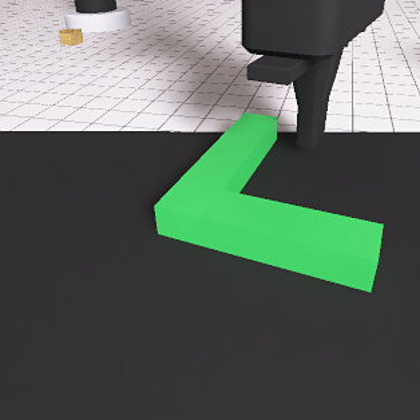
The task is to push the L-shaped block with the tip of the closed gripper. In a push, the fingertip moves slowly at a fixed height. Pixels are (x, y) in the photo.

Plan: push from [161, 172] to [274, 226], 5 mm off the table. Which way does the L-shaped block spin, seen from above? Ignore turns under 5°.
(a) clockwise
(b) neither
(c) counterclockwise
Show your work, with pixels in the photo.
In the photo, it goes mostly right.
The center of mass is at [247, 188]. Projected to the push's height, it's at [247, 193].
The push's line passes below the center of mass.
Pushing right, below the center of mass, turns it counterclockwise.
Answer: c
